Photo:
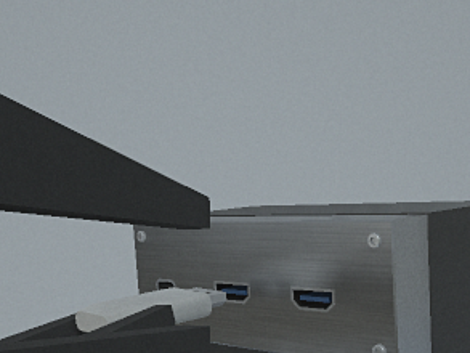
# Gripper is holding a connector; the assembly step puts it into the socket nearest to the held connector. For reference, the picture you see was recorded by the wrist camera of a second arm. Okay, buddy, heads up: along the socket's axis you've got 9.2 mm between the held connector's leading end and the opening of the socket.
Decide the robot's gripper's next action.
Twist the connector 2 deg anticlockwise, as seen from its back end. Then slide it straight in.

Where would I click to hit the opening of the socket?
(232, 292)

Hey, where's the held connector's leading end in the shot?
(211, 296)

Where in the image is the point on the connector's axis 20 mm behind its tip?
(163, 307)

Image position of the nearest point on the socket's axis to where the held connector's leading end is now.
(211, 296)

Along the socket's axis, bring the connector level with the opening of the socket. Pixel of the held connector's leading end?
(232, 292)
